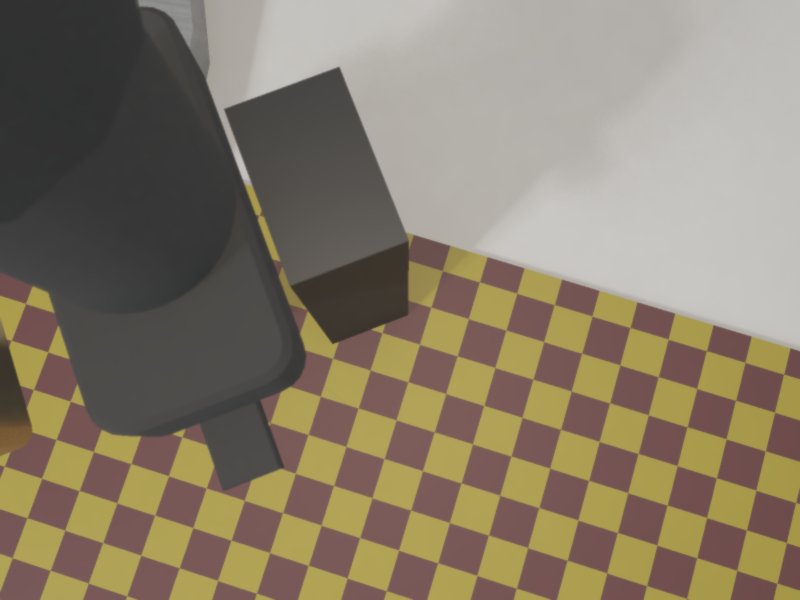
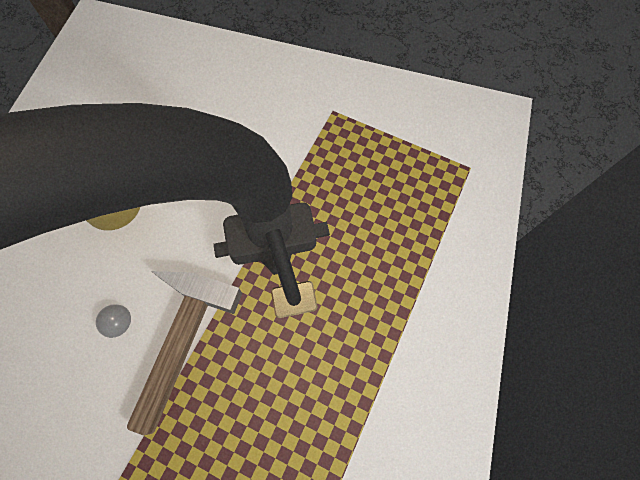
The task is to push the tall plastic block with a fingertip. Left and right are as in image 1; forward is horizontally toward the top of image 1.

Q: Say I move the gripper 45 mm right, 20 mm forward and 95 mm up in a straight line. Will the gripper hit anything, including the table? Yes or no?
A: Yes
